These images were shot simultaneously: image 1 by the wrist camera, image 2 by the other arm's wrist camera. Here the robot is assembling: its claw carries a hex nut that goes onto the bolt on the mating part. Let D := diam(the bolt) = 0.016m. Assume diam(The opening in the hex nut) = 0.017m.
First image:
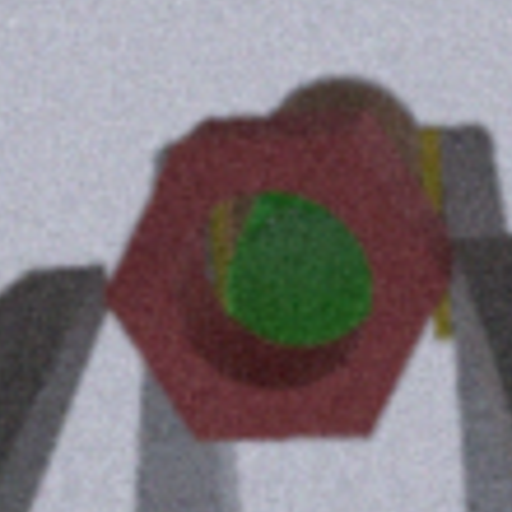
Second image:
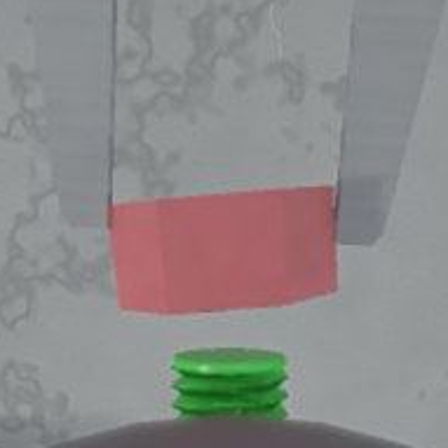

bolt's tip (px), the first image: (307,293)
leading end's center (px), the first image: (297,252)
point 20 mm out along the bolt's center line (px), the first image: (292,353)
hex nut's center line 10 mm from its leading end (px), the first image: (279,280)
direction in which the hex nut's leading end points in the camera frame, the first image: [0.14, -0.09, 0.99]
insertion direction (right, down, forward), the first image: [0.05, -0.08, 1.00]
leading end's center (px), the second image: (228,301)
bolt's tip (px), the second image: (229,355)
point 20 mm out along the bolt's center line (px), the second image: (229,194)
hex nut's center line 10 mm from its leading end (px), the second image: (222,223)
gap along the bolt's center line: 6.5 mm
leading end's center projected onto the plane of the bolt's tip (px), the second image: (228,349)
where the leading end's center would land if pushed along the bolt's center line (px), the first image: (301,236)
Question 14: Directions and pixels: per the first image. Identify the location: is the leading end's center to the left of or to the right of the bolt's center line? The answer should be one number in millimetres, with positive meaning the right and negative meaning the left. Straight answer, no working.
-0.6
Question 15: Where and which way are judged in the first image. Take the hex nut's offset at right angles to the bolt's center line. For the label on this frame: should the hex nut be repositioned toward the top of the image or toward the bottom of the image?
Bottom
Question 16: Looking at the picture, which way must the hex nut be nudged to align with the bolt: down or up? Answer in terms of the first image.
Down
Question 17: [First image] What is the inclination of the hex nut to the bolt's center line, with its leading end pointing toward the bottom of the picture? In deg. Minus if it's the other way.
-0.6
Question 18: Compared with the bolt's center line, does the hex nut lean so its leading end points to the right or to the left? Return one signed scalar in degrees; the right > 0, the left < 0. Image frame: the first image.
4.8
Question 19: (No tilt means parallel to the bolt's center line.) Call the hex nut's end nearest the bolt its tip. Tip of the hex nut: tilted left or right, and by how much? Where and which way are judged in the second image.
Right by 4.8°
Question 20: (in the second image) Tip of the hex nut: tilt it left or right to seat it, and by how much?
Left by 4.8°
